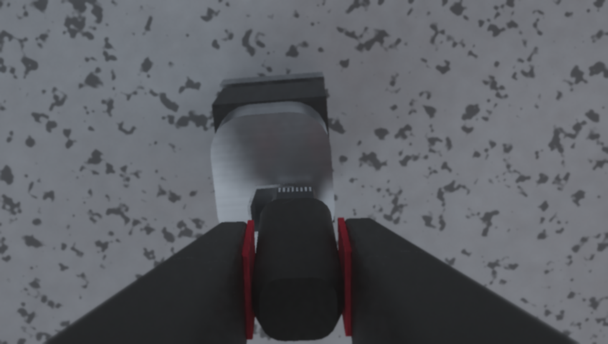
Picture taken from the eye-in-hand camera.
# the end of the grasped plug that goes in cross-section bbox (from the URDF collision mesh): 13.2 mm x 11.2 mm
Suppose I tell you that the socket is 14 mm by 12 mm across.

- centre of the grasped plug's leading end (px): (295,207)
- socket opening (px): (276,208)
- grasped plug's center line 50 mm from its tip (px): (297,292)
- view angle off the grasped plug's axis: 18.7°
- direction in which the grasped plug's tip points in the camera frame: [-0.02, -0.27, 0.96]
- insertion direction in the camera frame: [-0.02, -0.28, 0.96]
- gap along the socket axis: 3 mm
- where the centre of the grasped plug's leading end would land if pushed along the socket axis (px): (295,204)
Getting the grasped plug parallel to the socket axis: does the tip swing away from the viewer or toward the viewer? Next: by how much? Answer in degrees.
toward, 0.1°
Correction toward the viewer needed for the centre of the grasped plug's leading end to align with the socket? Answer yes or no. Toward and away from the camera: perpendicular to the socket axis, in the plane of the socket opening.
no
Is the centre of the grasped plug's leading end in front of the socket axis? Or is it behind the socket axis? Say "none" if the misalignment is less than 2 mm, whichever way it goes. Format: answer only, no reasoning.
none
